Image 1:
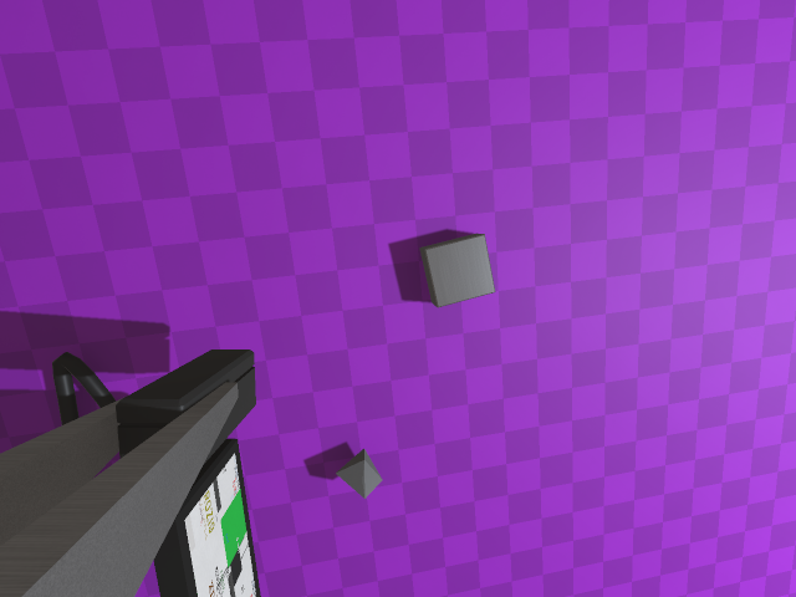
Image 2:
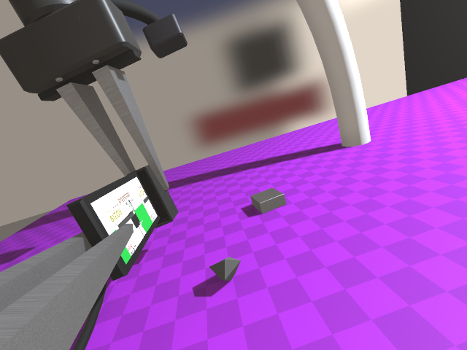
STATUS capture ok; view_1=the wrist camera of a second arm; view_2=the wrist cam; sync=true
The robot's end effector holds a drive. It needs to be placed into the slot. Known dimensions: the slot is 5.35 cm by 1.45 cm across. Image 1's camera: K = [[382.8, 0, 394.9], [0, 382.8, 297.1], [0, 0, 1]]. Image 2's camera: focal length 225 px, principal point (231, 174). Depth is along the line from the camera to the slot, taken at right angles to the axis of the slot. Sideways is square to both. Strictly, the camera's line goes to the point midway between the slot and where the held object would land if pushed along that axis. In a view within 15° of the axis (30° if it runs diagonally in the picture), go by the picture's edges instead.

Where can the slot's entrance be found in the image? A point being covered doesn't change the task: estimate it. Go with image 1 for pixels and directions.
(202, 435)
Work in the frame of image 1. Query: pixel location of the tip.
(199, 470)
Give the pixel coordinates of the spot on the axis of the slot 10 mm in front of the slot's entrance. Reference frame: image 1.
(204, 460)
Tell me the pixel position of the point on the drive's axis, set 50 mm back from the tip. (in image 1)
(219, 592)
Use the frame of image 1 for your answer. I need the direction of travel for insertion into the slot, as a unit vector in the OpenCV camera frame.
[0.01, -0.99, -0.12]
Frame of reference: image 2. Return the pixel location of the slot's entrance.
(150, 198)
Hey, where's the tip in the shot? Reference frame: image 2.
(144, 197)
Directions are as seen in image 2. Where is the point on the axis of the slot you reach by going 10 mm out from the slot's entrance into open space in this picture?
(146, 201)
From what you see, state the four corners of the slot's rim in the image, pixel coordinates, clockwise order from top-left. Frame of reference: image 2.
(130, 176), (144, 170), (169, 219), (156, 225)
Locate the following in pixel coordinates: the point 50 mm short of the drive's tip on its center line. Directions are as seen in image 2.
(123, 217)
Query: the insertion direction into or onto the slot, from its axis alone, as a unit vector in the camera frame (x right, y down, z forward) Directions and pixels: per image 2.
[-0.01, -0.20, 0.98]
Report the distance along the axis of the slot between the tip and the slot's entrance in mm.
11 mm
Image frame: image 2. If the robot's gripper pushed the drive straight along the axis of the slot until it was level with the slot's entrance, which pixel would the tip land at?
(148, 193)
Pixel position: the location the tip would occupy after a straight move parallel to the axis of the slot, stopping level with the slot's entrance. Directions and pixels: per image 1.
(197, 441)
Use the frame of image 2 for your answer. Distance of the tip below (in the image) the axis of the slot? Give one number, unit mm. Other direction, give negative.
-5
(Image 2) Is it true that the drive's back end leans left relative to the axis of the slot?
no
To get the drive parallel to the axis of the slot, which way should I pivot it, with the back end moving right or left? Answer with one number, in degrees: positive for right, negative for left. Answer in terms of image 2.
-5
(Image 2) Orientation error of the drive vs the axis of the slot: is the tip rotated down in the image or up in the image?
down
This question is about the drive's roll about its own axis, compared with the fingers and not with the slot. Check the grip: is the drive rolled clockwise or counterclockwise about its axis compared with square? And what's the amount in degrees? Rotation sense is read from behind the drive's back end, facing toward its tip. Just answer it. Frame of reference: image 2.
counterclockwise, 23 degrees
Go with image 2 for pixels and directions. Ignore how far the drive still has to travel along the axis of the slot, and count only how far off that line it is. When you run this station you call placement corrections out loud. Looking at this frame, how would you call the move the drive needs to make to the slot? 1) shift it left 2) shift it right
2
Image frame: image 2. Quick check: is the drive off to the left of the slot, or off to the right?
It's off to the left.
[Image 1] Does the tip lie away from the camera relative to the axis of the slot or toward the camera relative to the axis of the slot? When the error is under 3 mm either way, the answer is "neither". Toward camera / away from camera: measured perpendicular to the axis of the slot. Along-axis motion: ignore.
toward
